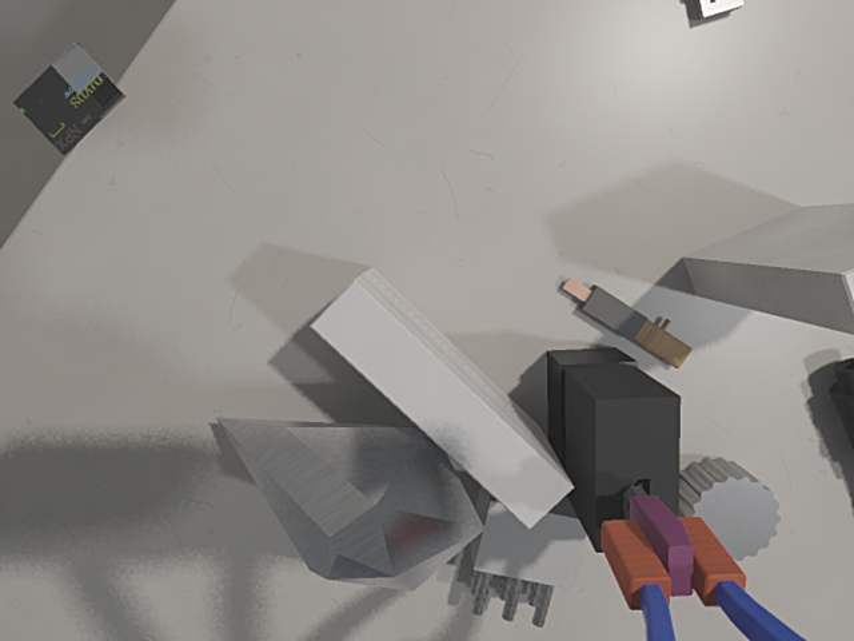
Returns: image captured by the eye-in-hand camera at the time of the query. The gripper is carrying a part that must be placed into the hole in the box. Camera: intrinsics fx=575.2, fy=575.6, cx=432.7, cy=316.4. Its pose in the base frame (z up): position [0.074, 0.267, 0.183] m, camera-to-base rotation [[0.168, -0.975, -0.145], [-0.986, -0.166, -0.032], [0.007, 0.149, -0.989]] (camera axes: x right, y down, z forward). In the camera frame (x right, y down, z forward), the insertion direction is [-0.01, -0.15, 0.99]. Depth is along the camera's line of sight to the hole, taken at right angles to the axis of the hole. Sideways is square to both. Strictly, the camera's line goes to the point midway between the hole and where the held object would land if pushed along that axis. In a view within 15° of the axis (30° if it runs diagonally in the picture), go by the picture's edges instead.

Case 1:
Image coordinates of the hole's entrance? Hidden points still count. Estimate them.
[640, 503]

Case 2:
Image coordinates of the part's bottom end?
[631, 509]

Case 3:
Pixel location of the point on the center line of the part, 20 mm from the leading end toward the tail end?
[659, 543]

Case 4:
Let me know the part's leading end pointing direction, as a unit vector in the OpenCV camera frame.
[0.00, -0.10, 0.99]

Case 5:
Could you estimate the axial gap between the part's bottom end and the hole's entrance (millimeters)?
2.6

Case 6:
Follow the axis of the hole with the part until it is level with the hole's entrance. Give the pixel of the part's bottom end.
[628, 505]

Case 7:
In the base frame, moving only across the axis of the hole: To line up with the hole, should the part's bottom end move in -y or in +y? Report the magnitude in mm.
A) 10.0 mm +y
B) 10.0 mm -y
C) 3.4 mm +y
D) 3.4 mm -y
D

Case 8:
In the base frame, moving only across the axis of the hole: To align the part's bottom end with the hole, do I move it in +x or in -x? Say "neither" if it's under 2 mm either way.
neither

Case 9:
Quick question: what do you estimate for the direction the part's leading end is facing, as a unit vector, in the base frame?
[-0.05, -0.01, -1.00]

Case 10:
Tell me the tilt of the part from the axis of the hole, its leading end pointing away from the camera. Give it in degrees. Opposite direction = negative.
+2

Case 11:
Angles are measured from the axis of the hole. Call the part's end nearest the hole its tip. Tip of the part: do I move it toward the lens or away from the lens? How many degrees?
Toward the lens, 2°

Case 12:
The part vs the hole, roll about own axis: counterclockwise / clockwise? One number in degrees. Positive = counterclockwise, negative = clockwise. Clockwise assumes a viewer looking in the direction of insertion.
0
